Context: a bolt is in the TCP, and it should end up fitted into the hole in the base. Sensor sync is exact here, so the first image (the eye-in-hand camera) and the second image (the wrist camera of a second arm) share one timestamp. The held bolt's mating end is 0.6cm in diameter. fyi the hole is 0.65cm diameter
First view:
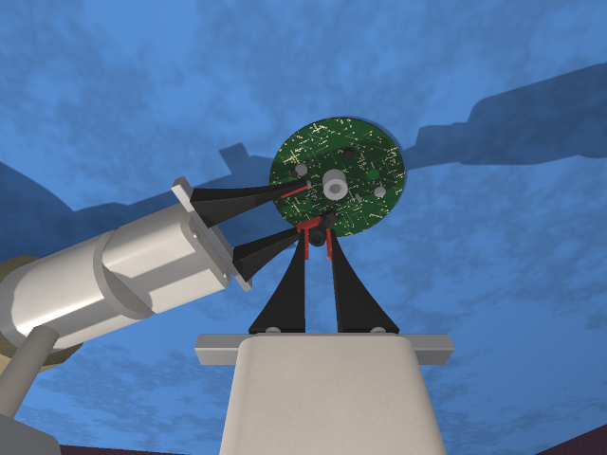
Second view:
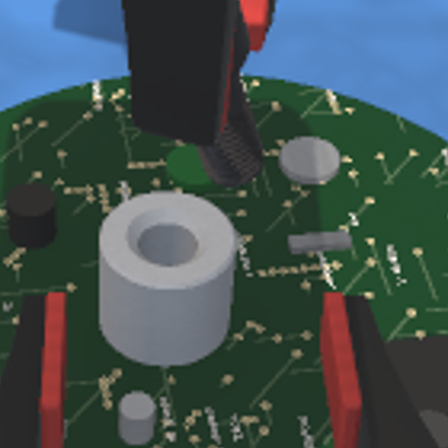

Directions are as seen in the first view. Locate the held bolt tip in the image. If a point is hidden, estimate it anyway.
(325, 220)
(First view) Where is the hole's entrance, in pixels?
(335, 190)
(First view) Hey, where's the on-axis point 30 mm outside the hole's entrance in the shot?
(340, 219)
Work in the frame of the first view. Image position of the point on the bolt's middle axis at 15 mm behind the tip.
(319, 232)
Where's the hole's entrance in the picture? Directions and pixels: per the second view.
(168, 236)
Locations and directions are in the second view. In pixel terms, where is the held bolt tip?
(234, 162)
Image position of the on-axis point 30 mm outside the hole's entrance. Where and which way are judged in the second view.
(179, 14)
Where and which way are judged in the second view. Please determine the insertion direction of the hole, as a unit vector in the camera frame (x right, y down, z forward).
[-0.01, 0.68, 0.73]
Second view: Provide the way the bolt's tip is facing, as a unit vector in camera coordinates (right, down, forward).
[0.24, 0.50, 0.83]
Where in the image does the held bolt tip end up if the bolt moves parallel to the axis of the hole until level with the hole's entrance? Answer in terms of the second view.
(222, 300)
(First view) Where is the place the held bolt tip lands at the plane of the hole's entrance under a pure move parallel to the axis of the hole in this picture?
(323, 201)
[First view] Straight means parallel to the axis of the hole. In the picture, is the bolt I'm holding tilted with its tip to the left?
No
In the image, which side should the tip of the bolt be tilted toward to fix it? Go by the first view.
Left
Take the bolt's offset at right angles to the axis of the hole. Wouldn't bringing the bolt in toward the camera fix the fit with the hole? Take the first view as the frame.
Yes
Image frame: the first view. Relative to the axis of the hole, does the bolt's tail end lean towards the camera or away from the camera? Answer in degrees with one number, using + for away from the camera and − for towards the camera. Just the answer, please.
-13.0
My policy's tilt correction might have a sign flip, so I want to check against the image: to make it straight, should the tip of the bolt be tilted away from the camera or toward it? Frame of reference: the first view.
The tip should be tilted toward the camera.
